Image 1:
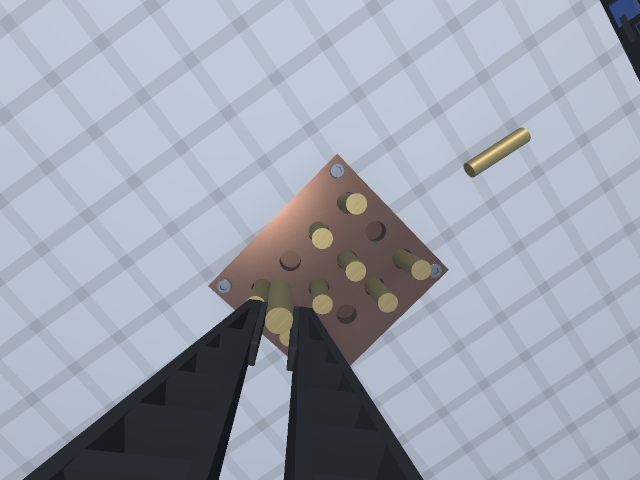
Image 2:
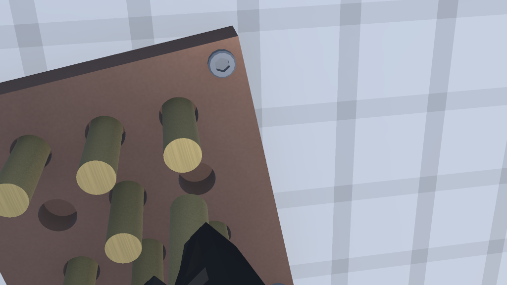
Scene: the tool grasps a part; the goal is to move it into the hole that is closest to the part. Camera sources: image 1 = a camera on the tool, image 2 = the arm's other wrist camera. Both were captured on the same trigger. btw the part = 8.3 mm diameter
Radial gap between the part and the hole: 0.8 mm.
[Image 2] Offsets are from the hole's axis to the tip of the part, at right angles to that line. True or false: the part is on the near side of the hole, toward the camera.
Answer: True
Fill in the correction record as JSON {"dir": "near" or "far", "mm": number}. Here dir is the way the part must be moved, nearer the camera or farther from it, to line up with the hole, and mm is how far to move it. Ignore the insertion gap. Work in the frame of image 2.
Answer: {"dir": "far", "mm": 6.3}
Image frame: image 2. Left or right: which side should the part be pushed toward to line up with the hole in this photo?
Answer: right
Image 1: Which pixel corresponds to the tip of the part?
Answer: [280, 289]
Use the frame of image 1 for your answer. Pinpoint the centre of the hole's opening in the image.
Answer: [290, 260]
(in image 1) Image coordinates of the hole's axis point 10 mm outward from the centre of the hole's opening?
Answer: [289, 265]
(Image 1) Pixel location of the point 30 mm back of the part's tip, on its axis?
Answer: [279, 318]
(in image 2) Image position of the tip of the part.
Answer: [188, 209]
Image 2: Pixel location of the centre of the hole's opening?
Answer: [197, 179]
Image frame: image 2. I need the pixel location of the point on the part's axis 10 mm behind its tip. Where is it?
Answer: [189, 236]
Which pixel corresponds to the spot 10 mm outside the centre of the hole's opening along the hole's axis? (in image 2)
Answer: [199, 197]
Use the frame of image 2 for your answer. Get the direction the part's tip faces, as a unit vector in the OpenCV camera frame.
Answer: [-0.12, -0.44, 0.89]
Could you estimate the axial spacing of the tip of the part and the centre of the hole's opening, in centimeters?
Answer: 2.56 cm
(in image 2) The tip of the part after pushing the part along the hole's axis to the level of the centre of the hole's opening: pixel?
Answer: [183, 159]
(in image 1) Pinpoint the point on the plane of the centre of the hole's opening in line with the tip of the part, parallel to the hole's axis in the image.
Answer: [283, 273]
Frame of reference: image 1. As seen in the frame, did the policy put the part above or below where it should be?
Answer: Below
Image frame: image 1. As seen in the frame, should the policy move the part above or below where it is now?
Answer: Above
